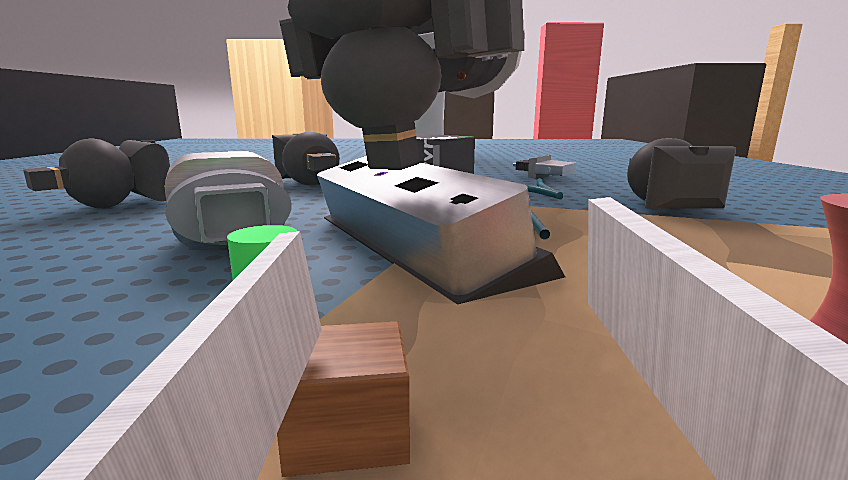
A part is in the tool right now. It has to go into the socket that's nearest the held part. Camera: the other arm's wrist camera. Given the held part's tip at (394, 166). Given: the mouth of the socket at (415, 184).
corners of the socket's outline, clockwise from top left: (394, 185), (416, 176), (438, 182), (414, 192)
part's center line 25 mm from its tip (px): (386, 112)
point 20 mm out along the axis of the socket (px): (406, 145)
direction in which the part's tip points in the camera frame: [0.12, 0.94, 0.33]
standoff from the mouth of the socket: 12.2 mm
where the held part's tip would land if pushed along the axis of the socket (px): (400, 190)
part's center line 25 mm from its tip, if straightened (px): (380, 114)
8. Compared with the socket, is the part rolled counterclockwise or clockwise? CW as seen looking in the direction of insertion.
counterclockwise
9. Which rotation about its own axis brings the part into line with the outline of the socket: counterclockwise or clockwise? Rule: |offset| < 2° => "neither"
clockwise
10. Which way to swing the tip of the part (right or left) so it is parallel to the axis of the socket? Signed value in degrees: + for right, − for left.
6
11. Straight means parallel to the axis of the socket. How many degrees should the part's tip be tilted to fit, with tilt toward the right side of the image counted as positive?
6°
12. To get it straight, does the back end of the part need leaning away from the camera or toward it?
Toward the camera
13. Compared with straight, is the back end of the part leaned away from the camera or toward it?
Away from the camera
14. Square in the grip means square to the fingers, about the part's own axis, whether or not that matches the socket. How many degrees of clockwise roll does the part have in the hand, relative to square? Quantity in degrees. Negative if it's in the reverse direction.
20
